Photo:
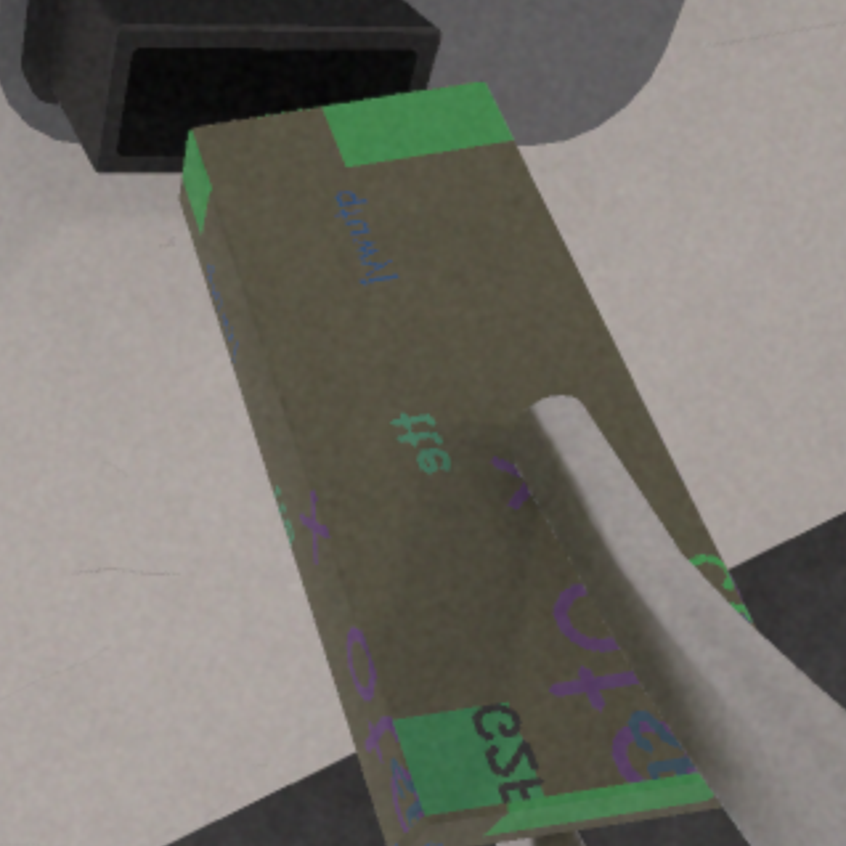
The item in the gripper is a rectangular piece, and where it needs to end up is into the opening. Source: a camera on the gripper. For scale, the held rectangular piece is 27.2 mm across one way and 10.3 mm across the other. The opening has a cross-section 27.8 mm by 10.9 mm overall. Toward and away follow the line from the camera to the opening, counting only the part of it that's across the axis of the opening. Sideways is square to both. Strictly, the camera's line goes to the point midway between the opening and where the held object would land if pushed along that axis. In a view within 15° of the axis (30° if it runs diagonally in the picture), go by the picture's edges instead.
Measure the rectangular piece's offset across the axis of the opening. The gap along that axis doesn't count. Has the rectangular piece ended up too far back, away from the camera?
Yes
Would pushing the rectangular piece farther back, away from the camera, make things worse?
Yes
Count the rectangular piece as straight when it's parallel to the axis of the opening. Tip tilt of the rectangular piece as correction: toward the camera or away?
As correction, the tip should be tilted 18° away from the camera.
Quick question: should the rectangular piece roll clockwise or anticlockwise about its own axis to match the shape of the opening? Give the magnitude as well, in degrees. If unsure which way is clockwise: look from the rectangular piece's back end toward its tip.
Clockwise, 10 degrees
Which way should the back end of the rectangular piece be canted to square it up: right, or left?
It should be canted right.
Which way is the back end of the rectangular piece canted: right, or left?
It's canted left.
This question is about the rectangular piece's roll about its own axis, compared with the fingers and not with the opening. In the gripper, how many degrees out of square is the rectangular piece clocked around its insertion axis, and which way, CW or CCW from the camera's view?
8° CCW
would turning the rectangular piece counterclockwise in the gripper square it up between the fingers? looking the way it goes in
no
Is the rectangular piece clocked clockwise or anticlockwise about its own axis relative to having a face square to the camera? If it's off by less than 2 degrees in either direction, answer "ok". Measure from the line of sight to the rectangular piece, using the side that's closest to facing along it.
Clockwise
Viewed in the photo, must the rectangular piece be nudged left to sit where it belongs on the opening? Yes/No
Yes
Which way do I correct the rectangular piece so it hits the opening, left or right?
left
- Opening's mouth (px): [265, 103]
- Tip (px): [325, 139]
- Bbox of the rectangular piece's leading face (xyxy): [182, 81, 477, 193]
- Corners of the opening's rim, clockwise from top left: [132, 47], [419, 49], [390, 156], [115, 156]
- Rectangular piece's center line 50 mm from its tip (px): [524, 631]
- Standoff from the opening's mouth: 4.5 mm
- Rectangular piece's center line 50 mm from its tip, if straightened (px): [602, 460]
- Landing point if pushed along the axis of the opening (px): [308, 119]
